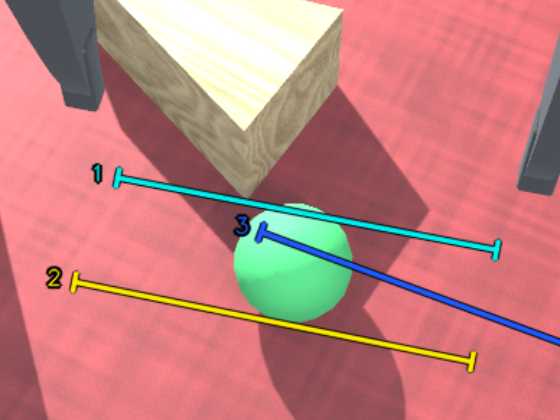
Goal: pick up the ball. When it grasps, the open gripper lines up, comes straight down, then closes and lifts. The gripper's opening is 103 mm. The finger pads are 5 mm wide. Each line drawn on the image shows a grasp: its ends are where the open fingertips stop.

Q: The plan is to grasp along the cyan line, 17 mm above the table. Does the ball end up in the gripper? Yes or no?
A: No
